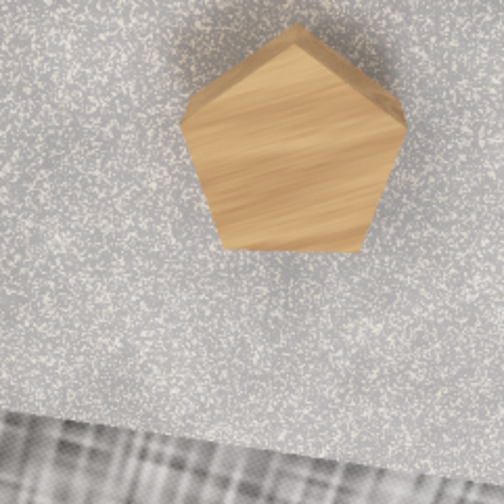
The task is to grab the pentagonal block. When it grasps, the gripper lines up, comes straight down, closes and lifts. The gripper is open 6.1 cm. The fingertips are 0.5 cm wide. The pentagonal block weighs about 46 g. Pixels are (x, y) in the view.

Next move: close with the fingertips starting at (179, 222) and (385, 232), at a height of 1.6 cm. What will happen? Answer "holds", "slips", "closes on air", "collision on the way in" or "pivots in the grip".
holds
